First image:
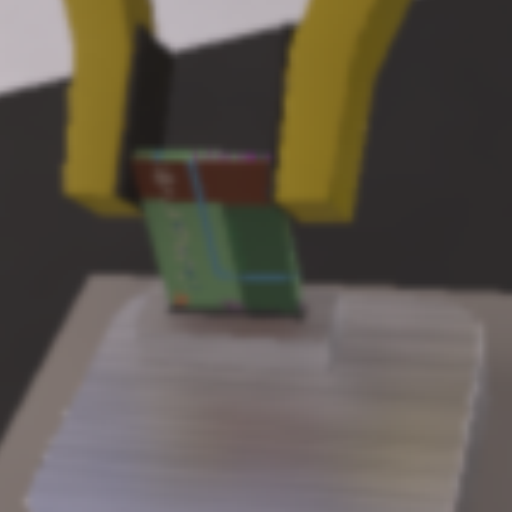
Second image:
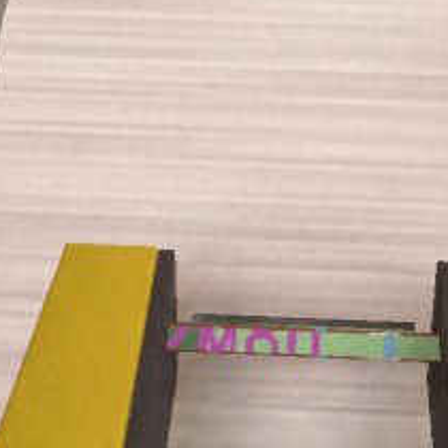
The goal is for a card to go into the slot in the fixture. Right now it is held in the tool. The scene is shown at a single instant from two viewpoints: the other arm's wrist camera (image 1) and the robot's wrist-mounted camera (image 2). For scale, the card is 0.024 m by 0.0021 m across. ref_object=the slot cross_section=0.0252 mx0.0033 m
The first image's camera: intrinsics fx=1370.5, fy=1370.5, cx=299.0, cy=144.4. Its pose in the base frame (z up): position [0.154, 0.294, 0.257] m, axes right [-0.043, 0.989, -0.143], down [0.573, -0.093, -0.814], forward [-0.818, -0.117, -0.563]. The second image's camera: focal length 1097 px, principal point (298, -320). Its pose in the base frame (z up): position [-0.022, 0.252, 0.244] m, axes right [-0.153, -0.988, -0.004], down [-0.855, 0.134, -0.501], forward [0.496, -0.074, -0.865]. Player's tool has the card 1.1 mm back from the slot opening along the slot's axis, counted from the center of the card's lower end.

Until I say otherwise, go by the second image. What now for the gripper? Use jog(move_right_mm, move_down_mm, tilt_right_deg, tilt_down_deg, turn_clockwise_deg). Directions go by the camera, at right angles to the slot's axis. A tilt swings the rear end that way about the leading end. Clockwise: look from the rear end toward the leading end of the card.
jog(0.0, -0.2, 0, 0, 0)
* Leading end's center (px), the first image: (235, 304)
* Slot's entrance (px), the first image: (236, 310)
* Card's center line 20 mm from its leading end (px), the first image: (215, 214)
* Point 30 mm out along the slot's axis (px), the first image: (205, 172)
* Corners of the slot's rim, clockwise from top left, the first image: (171, 300), (308, 307), (304, 320), (166, 313)
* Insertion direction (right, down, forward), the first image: [0.14, 0.81, 0.56]
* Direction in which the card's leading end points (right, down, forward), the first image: [0.14, 0.81, 0.56]
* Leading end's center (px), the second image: (303, 336)
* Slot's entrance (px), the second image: (303, 335)
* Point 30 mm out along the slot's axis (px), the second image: (303, 340)
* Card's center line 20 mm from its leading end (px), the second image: (303, 340)
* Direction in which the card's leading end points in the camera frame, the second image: [0.00, 0.50, 0.87]
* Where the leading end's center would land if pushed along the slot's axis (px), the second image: (303, 336)
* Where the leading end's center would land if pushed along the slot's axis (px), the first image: (237, 309)
